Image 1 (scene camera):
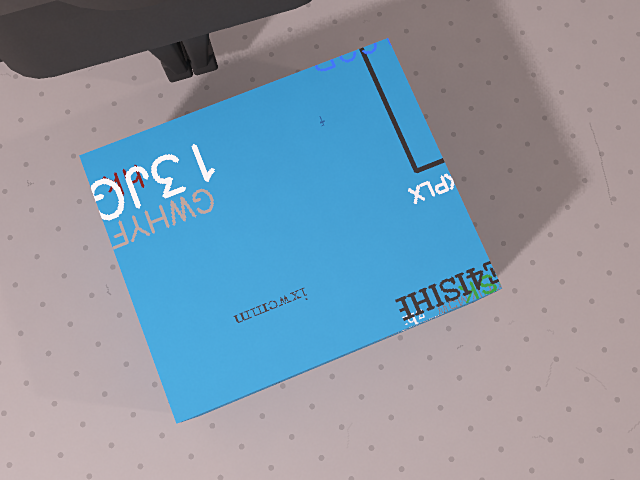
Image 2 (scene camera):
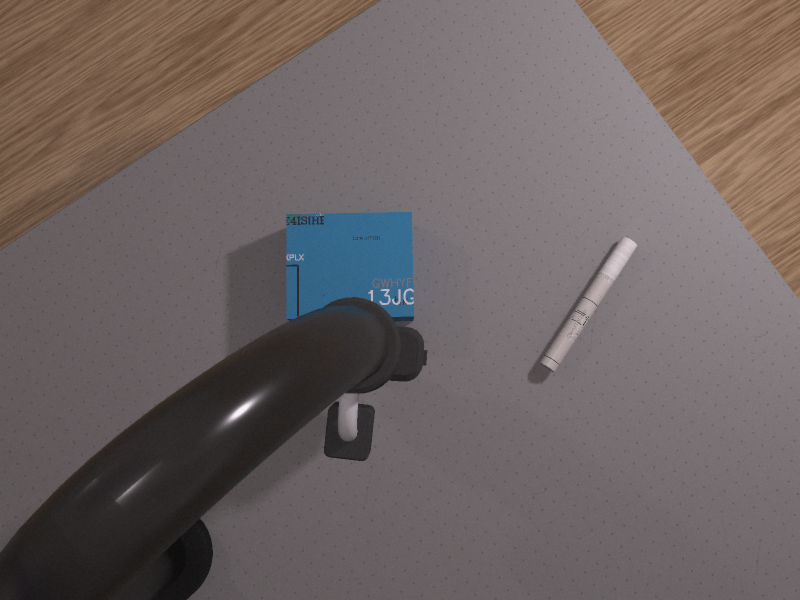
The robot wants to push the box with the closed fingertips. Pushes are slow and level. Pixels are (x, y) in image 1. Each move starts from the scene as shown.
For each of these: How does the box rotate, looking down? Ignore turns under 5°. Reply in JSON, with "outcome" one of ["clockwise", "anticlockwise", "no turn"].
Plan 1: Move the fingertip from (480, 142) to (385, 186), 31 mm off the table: {"outcome": "no turn"}
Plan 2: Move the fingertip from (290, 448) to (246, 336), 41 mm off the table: {"outcome": "clockwise"}
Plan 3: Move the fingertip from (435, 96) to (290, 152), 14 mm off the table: {"outcome": "anticlockwise"}
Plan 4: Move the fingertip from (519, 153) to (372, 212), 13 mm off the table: {"outcome": "no turn"}
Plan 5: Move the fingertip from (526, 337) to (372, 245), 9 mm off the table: {"outcome": "anticlockwise"}
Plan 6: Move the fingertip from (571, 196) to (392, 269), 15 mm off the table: {"outcome": "clockwise"}
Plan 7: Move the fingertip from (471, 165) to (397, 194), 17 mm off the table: {"outcome": "no turn"}
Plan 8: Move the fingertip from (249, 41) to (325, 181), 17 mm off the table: {"outcome": "clockwise"}
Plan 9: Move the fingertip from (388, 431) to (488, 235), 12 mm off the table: {"outcome": "anticlockwise"}
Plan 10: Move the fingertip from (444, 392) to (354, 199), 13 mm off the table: {"outcome": "anticlockwise"}
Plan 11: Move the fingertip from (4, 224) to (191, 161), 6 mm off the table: {"outcome": "clockwise"}
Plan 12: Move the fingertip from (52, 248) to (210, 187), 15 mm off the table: {"outcome": "clockwise"}
